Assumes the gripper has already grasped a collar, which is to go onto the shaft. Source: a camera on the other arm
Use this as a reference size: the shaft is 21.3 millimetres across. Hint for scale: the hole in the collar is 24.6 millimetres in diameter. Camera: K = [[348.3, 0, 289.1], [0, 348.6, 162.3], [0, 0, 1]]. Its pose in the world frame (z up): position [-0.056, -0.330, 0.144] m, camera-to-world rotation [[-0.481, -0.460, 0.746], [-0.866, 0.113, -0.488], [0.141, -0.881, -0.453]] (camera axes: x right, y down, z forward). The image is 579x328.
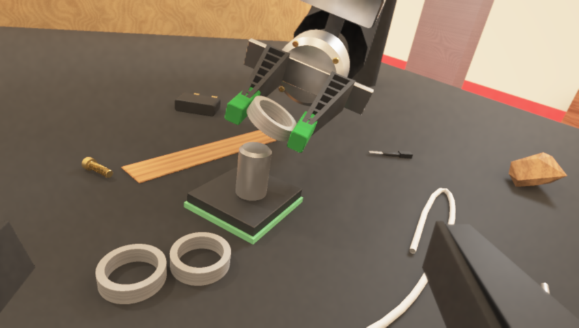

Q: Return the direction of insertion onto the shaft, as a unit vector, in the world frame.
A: [0.00, 0.00, -1.00]
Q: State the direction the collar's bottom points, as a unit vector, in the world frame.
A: [0.28, 0.37, -0.88]
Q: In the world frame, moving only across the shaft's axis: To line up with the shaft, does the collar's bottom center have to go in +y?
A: yes
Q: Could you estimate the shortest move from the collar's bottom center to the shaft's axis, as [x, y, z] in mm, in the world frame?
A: [2.4, 5.7, 0.0]
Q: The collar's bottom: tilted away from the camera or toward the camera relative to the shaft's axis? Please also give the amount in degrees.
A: away, 5 deg
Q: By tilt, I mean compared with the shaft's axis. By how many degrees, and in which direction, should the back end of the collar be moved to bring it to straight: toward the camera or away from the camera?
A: 5°, away from the camera
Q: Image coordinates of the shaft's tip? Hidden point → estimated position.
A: (255, 147)
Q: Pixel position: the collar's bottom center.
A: (268, 123)
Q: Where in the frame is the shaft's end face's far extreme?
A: (256, 142)
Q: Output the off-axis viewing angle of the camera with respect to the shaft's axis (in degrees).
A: 65 deg
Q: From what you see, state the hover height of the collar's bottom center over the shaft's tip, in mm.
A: 17.1 mm
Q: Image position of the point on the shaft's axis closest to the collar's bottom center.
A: (258, 122)
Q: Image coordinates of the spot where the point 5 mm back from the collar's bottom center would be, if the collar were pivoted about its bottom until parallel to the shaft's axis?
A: (269, 116)
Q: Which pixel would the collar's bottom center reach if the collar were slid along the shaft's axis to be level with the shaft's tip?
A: (265, 148)
